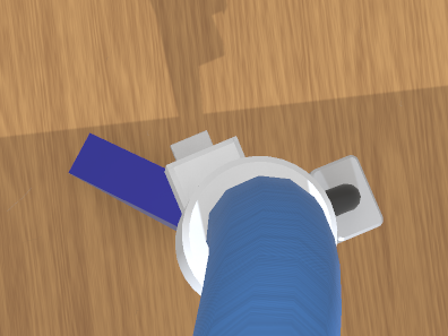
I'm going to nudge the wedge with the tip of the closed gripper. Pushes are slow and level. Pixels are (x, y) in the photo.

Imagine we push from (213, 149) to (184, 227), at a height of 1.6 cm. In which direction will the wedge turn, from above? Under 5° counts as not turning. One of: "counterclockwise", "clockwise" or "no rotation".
clockwise

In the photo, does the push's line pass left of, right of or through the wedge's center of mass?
Right of it

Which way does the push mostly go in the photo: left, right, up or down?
down
